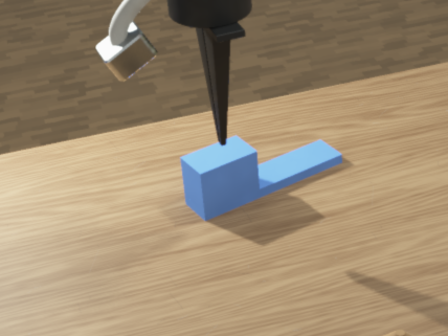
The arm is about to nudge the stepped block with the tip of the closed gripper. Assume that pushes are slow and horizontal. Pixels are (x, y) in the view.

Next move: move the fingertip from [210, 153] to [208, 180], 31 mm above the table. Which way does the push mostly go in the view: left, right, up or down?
down

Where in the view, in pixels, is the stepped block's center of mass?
[237, 175]

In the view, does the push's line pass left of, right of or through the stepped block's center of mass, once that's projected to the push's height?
Left of it

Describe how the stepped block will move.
It slides, and turns counterclockwise by about 20° (seen from above).
